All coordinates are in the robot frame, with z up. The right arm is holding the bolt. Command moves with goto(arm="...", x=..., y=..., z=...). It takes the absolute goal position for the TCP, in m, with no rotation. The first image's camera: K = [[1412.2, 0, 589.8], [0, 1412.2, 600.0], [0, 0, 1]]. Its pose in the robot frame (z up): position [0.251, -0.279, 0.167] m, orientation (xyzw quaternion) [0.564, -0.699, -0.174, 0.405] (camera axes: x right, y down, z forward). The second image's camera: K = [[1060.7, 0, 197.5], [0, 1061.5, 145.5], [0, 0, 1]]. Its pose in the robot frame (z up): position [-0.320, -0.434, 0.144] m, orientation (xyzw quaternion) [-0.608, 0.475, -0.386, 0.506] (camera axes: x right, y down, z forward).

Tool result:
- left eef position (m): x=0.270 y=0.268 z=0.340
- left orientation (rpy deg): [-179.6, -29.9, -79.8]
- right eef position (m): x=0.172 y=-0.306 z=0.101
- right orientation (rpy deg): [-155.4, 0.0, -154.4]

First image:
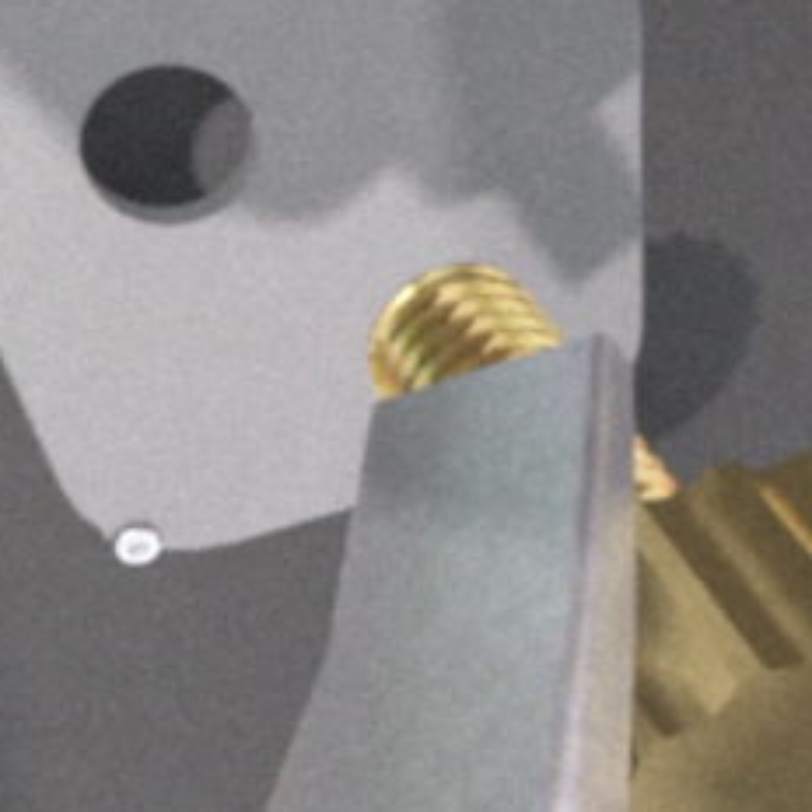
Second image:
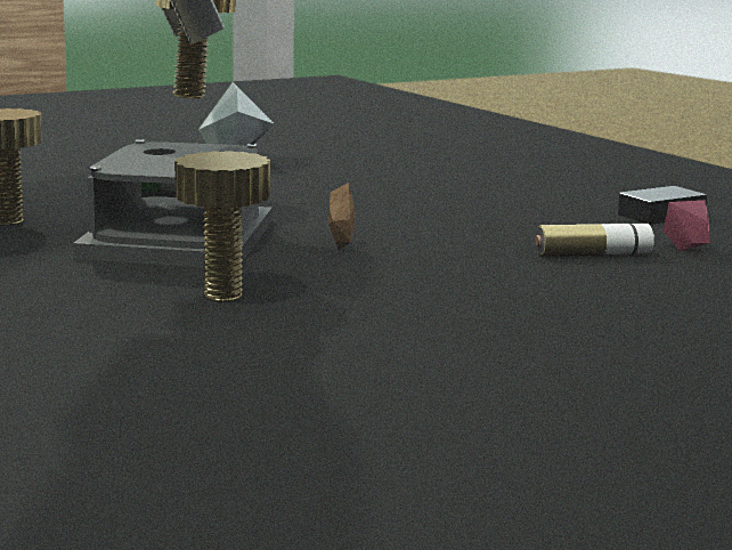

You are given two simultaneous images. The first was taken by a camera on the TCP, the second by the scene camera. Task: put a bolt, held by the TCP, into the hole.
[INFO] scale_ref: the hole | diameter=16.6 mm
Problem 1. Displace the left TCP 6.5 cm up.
goto(arm="left", x=0.270, y=0.268, z=0.405)
